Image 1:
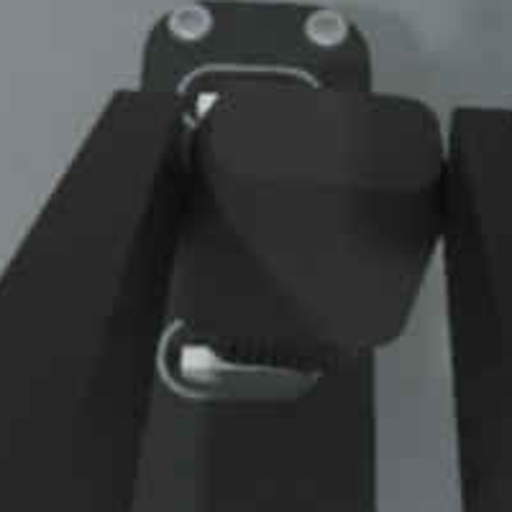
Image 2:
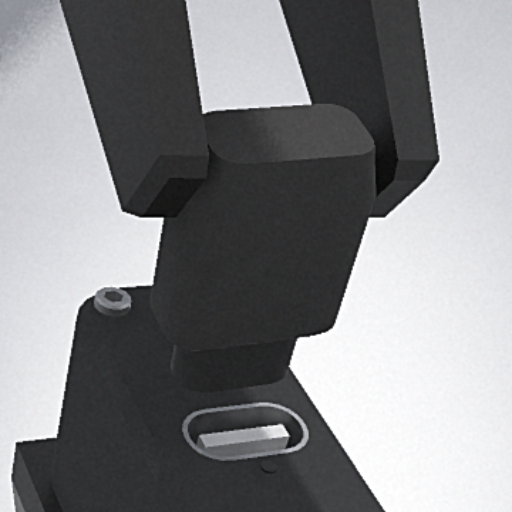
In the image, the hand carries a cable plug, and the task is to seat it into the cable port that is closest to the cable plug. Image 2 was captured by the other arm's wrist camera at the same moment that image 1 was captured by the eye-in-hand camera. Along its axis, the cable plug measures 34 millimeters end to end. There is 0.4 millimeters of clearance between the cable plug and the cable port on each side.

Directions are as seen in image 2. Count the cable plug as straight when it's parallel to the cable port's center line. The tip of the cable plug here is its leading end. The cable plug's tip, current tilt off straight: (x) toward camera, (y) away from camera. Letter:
y

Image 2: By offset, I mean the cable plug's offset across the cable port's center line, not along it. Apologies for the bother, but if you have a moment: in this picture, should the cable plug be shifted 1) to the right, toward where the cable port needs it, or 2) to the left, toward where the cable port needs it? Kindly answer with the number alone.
1

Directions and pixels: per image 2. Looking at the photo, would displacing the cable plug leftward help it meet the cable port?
No

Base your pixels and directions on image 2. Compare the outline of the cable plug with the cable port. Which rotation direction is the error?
Clockwise
